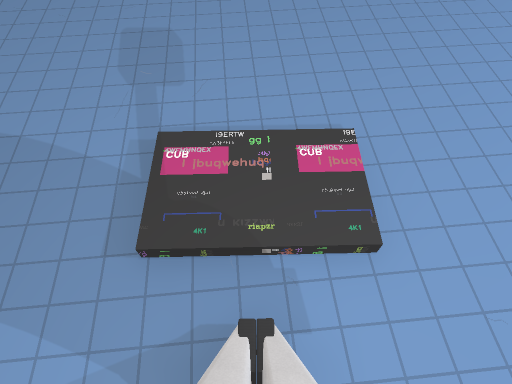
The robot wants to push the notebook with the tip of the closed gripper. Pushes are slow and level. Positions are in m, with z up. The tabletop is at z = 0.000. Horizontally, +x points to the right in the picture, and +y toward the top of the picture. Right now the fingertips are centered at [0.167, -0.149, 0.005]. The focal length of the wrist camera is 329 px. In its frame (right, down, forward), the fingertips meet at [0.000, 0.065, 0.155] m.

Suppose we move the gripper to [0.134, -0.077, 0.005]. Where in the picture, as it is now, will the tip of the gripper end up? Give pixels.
[198, 199]

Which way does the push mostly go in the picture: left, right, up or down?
up

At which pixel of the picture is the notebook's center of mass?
[257, 186]

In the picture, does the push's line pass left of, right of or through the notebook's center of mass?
Left of it

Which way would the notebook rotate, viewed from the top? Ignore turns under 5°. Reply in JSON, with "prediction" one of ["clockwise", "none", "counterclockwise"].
{"prediction": "clockwise"}

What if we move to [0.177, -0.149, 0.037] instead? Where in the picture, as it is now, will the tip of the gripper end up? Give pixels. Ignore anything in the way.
[279, 314]

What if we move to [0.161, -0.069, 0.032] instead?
[244, 160]

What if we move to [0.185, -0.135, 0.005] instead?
[292, 299]
